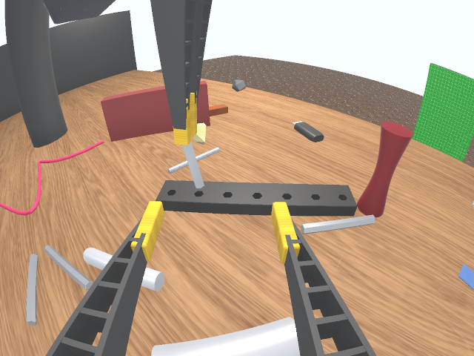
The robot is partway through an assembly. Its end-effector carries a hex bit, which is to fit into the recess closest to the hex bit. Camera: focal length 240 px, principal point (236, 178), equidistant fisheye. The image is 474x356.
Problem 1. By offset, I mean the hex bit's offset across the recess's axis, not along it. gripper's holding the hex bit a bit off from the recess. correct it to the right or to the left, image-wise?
to the left
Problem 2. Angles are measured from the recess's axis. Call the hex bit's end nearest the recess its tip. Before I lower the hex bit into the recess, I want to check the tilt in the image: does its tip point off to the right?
Yes
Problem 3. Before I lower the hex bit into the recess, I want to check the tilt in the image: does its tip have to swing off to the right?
No
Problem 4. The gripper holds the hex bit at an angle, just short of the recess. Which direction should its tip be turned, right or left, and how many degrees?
Left, 8 degrees
